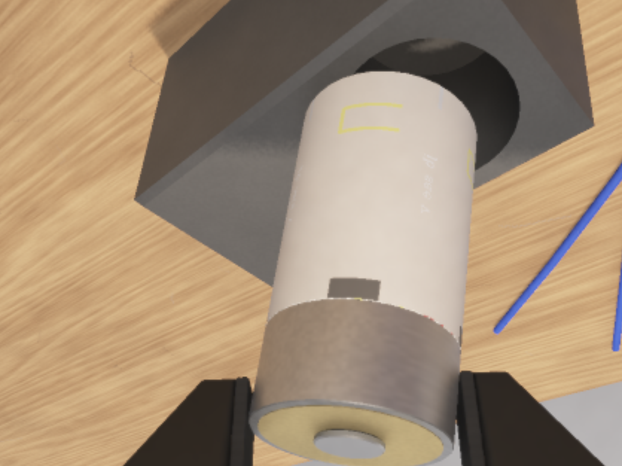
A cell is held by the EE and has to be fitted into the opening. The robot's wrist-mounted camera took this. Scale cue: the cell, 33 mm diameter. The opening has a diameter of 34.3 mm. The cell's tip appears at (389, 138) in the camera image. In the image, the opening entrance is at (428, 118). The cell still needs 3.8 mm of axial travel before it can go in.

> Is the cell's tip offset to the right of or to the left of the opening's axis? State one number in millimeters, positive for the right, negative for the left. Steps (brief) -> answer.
Tip at (389, 138), opening at (428, 118)
Gap along the axis ≈ 3.8 mm
Pushed straight in, it lands at (390, 123)
Its miss has a component of 38.1 px to the left
Scale that way ≈ 5.22 px/mm
Offset = 38.1 / 5.22 = 7.3 mm
Answer: -7.3

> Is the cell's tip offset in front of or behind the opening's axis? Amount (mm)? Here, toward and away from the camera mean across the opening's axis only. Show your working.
Tip at (389, 138), opening at (428, 118)
Gap along the axis ≈ 3.8 mm
Pushed straight in, it lands at (390, 123)
Its miss has a component of 5.2 px away from the viewer
Scale that way ≈ 4.13 px/mm
Offset = 5.2 / 4.13 = 1.3 mm
Answer: Behind, 1.3 mm

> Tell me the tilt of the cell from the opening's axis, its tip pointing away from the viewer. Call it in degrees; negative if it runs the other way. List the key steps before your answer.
If it were straight, the cell would be seen about 43° from end-on
It's seen about 49° from end-on
Its tail end leans 49 - 43 = 6° away from the viewer, so its tip points toward the viewer
Answer: -6

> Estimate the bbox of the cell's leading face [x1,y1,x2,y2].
[304, 69, 476, 192]

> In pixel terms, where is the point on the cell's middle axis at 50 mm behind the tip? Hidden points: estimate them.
(358, 377)

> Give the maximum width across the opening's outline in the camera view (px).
181 px

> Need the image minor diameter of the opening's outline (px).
143 px

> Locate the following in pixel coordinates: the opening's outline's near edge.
(432, 38)

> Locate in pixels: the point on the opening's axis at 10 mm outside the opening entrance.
(428, 157)

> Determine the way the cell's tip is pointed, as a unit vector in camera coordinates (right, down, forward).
[0.12, -0.92, 0.37]

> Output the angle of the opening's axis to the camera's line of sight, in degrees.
42 deg
